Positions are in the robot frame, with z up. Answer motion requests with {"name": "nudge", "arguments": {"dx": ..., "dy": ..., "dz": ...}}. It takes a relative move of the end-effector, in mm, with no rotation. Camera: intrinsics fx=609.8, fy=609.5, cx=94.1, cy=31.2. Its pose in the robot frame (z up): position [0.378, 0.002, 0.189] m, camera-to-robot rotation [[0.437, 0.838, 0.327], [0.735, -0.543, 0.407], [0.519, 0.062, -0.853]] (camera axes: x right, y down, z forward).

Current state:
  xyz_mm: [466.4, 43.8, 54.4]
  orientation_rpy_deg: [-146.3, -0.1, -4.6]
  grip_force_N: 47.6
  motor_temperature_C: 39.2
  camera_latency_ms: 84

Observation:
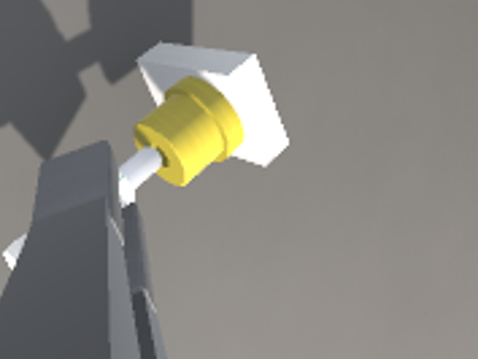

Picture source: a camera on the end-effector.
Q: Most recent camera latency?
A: 84 ms
